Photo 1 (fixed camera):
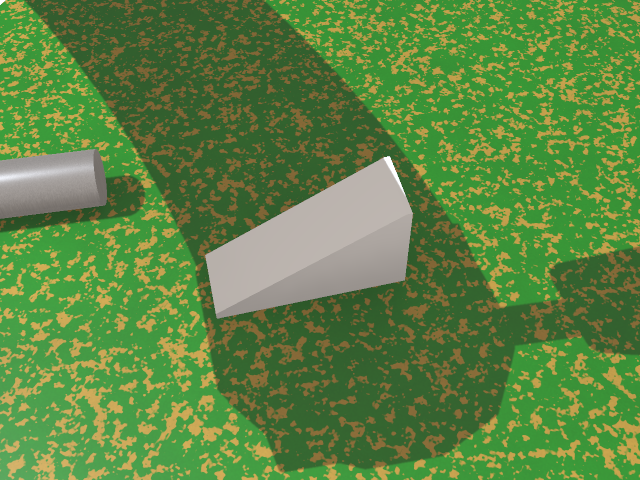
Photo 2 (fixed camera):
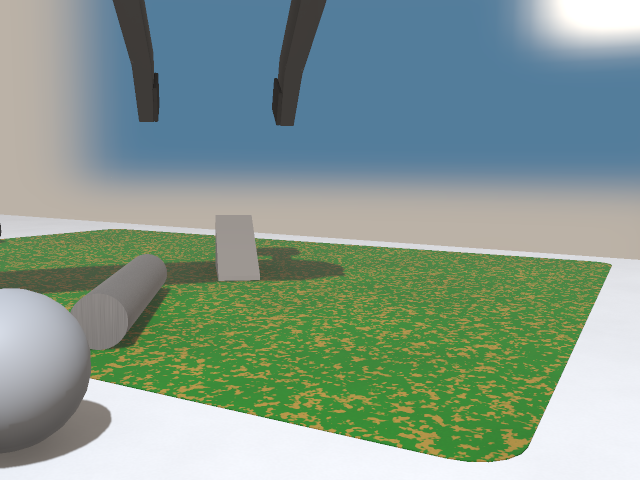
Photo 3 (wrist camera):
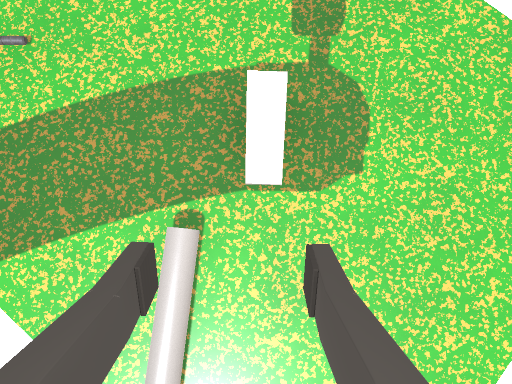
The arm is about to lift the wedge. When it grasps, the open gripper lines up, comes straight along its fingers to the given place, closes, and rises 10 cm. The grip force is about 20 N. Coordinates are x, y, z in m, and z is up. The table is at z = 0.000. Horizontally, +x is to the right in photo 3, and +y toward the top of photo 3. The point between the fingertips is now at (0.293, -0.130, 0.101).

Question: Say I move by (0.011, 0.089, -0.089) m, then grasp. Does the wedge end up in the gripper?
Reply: Yes.

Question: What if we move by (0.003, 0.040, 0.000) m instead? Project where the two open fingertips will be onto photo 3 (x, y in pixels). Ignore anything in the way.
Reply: (167, 172) and (309, 173)

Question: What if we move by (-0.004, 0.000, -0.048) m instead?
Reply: (174, 259) and (284, 260)
